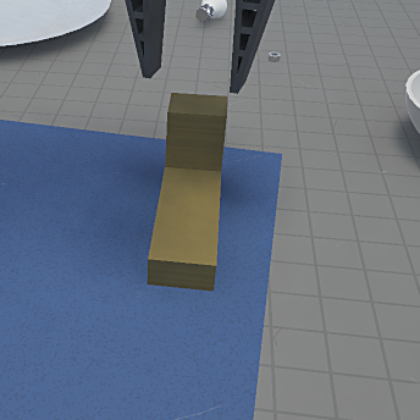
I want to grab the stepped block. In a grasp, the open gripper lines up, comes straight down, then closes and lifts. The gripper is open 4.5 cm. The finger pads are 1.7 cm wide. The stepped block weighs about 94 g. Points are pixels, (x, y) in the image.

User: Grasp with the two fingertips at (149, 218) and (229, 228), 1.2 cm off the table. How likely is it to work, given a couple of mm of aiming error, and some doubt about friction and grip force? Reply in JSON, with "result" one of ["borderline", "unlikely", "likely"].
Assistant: {"result": "likely"}
